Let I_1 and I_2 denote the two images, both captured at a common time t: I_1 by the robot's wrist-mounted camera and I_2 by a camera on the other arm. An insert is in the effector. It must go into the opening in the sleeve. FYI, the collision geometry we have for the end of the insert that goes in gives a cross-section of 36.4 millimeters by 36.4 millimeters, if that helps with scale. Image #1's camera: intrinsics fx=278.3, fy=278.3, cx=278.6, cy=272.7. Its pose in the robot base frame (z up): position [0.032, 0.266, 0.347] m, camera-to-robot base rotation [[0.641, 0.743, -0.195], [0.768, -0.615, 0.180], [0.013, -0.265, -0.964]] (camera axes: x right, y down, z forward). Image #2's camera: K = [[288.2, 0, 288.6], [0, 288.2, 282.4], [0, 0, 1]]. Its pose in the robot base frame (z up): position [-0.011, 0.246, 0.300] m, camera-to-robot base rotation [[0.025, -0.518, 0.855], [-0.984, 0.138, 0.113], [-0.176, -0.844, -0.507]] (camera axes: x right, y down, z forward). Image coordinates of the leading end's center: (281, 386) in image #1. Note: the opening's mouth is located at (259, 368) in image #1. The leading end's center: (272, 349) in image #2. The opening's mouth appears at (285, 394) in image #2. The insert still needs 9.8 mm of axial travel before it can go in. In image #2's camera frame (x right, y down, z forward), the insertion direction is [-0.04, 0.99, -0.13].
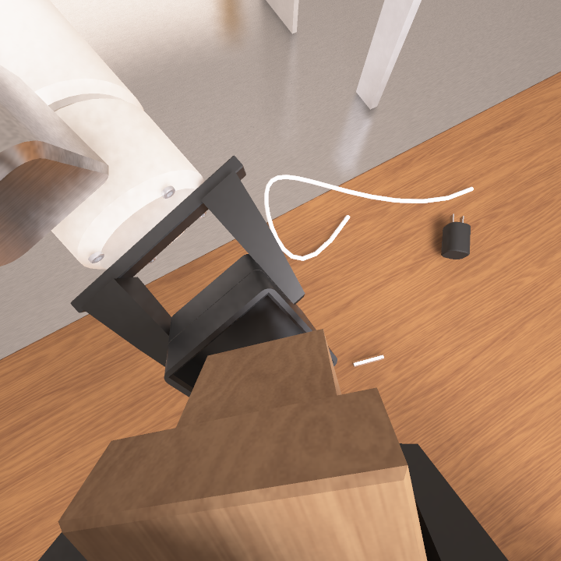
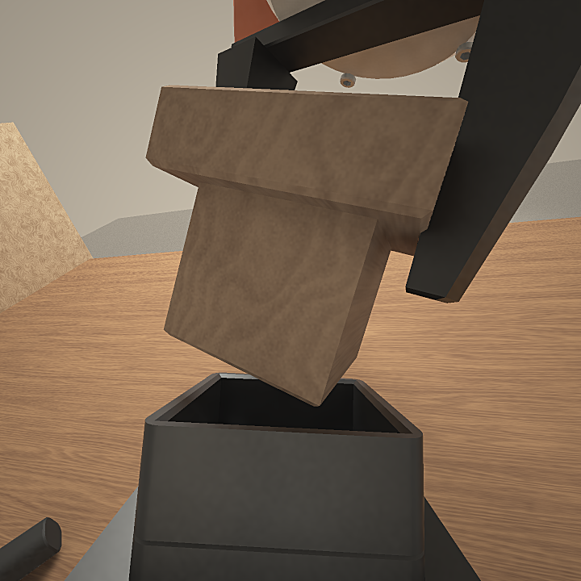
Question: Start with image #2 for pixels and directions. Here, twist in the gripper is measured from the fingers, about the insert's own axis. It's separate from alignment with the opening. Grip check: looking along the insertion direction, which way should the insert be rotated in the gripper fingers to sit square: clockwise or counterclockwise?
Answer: Clockwise

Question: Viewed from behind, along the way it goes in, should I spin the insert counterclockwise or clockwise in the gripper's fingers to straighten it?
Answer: clockwise

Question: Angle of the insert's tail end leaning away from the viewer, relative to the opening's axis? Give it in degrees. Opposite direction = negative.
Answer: -13

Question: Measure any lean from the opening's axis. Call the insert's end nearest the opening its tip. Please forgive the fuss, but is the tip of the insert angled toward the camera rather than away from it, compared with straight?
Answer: No

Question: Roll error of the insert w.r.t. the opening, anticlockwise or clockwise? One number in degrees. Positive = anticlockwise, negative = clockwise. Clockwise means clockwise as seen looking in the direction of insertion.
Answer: -21

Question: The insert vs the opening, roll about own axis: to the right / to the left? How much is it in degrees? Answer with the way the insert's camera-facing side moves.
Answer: 21° left

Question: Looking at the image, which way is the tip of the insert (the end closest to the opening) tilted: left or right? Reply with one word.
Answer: left

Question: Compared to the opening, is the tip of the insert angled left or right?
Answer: Left.

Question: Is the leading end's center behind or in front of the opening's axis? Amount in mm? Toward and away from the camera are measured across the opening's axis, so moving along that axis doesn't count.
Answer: 3.5 mm behind

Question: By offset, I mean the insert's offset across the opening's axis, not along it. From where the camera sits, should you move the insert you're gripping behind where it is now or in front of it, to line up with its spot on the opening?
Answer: In front
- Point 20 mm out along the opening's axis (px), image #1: (274, 415)
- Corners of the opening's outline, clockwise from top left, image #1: (173, 376), (268, 296), (331, 362), (251, 428)
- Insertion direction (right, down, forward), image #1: [-0.28, -0.36, 0.89]
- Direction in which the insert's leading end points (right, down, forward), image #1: [0.04, -0.35, 0.94]
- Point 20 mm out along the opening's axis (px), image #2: (289, 308)
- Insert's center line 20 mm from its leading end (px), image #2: (294, 272)
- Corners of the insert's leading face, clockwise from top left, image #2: (169, 335), (250, 319), (351, 360), (314, 406)
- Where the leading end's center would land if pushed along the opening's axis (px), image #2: (270, 389)
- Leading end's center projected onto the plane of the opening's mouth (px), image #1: (273, 366)

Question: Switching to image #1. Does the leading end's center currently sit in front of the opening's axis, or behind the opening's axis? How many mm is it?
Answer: 1.6 mm behind

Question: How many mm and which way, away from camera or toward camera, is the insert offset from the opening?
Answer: 1.6 mm away from the camera.
